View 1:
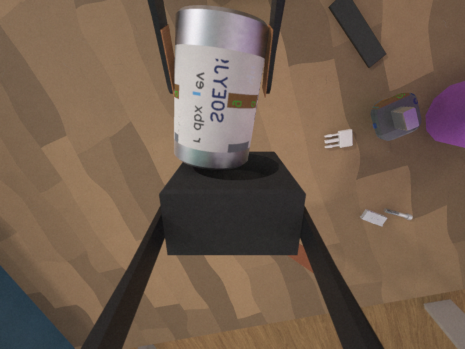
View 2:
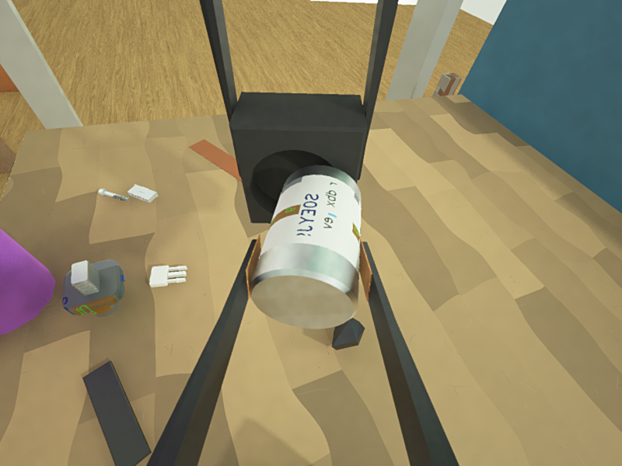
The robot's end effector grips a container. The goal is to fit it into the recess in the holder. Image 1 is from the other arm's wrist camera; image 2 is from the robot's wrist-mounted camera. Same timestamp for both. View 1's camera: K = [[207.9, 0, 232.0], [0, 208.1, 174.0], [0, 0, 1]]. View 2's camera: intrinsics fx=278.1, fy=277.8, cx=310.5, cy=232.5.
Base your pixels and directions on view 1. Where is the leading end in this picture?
(211,156)
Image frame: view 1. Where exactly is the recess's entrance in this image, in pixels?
(235,164)
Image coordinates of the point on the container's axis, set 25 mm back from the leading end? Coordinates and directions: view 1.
(214,121)
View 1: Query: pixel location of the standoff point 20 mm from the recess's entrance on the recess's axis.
(236,136)
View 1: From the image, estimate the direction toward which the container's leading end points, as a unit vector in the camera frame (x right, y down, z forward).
[-0.13, 0.90, 0.42]
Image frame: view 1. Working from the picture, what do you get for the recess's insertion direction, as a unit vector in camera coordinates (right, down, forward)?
[0.00, 0.93, 0.36]
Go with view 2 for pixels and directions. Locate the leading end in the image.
(321,197)
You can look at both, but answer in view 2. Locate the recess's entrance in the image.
(295,189)
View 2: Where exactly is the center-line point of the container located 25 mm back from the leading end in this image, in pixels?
(316,222)
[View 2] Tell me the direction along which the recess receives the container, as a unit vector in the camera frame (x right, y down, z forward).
[0.01, -0.77, 0.64]
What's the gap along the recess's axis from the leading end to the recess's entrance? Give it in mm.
6 mm
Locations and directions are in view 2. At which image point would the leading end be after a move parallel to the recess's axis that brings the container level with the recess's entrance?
(321,191)
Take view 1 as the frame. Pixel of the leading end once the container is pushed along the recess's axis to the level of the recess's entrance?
(211,163)
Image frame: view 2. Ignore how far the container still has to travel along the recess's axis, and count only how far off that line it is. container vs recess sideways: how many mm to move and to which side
18 mm, left
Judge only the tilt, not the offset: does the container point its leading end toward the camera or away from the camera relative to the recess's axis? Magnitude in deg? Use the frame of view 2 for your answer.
away, 4 degrees
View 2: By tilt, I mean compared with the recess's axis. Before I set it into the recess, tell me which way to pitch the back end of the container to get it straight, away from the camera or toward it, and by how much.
Away from the camera by 4°
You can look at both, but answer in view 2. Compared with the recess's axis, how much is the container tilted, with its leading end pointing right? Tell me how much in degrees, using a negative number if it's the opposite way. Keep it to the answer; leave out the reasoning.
7
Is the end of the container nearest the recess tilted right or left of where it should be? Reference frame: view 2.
right
